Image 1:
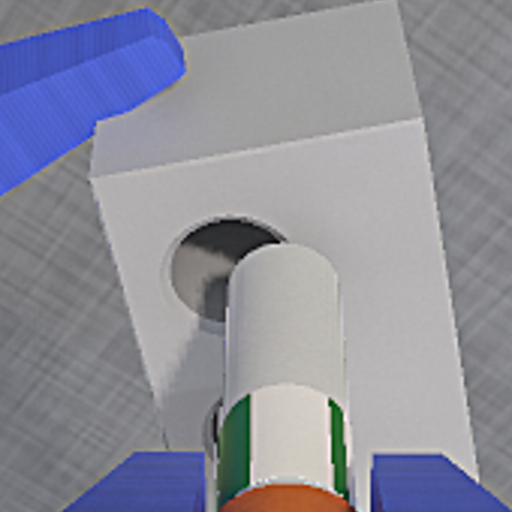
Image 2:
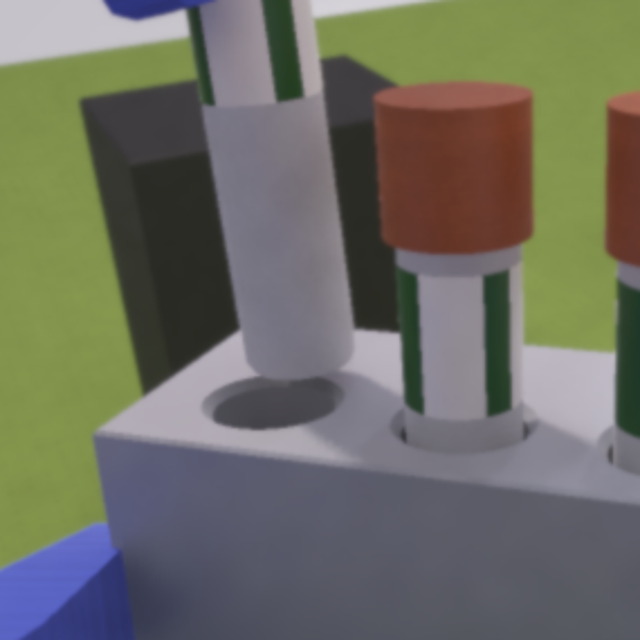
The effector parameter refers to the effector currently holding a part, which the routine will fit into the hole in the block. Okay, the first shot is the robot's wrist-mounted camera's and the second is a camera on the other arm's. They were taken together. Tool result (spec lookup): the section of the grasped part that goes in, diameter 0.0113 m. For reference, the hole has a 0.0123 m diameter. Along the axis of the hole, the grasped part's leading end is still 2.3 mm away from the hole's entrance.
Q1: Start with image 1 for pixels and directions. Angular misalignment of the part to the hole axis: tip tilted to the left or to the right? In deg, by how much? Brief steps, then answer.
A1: Tip at (283, 288)
30 mm back along its center line: (286, 462)
If it were straight, that would be at (295, 476)
The difference has a component of 8.8 px to the left
At about 11.8 px/mm, that's 8.8 / 11.8 = 0.7 mm
Its back end leans asin(0.7 / 30) = 1° that way, so its tip points to the right
So: Right, 1°
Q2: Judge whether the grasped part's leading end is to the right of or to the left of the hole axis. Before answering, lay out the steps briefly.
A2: Tip at (283, 288), hole at (230, 277)
Gap along the axis ≈ 2.3 mm
Pushed straight in, it lands at (283, 276)
Its miss has a component of 52.7 px to the right
Scale that way ≈ 9.91 px/mm
Offset = 52.7 / 9.91 = 5.3 mm
So: Right
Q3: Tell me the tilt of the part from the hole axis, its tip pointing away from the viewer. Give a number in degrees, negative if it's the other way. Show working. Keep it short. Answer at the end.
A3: If it were straight, the part would be seen about 32° from end-on
It's seen about 29° from end-on
Its back end leans 32 - 29 = 3° toward the viewer, so its tip points away from the viewer
So: 3
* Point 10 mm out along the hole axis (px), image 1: (231, 332)
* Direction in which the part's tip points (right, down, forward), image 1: [0.00, -0.53, 0.85]
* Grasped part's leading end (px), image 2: (302, 361)
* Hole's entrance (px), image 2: (273, 400)
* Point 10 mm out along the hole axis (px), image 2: (263, 304)
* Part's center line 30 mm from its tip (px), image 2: (256, 57)
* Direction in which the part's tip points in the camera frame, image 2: [0.08, 0.90, 0.42]
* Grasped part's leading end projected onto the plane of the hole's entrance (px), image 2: (304, 382)
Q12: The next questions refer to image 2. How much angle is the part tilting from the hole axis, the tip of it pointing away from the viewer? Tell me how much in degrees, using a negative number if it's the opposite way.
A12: -1
